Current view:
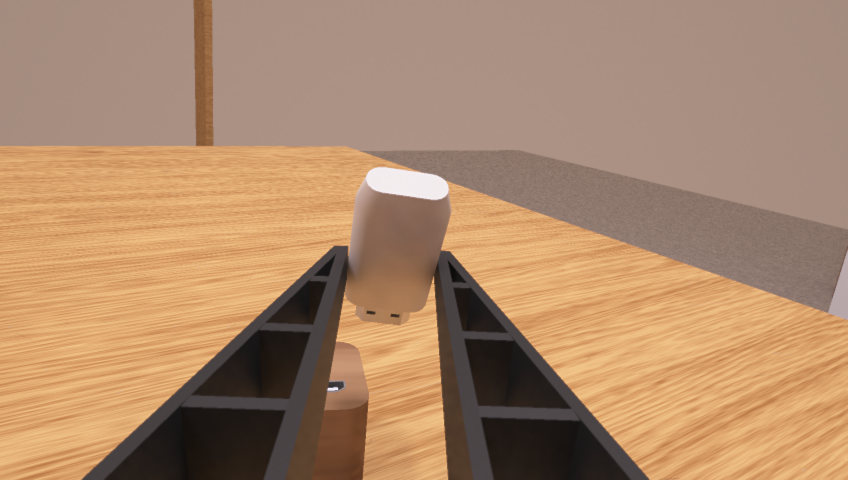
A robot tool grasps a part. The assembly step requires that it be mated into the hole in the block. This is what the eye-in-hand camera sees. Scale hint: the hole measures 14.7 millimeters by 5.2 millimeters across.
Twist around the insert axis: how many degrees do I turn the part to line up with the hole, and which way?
10°, counterclockwise

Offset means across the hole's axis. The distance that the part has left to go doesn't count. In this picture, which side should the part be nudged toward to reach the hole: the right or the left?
It should be nudged toward the left.

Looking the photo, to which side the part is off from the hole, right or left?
Right

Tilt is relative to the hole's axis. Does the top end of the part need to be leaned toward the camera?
No

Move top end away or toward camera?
away

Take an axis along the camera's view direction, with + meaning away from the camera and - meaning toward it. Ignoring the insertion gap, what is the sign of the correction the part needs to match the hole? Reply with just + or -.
+

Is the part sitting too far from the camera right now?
No

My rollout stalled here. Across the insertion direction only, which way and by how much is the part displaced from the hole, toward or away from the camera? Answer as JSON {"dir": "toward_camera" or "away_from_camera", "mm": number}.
{"dir": "toward_camera", "mm": 6.8}
